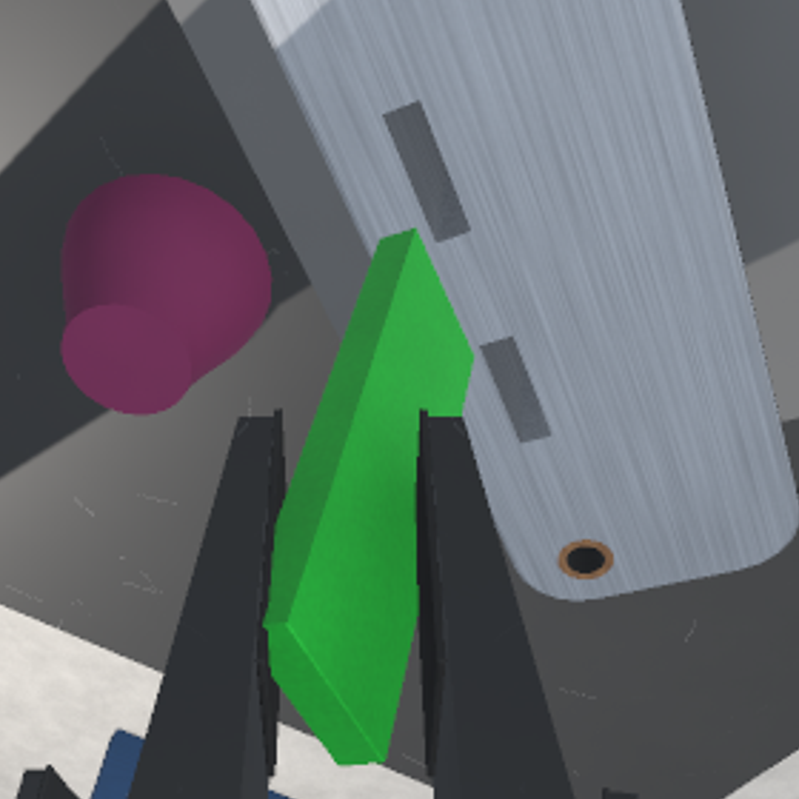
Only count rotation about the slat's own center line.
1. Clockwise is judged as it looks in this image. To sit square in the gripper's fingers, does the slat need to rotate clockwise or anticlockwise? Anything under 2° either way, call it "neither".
clockwise
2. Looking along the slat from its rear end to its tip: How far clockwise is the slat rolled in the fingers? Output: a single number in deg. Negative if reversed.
-26
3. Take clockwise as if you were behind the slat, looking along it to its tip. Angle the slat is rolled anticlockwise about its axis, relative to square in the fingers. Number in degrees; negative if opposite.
26
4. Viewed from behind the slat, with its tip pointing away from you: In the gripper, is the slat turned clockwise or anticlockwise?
anticlockwise
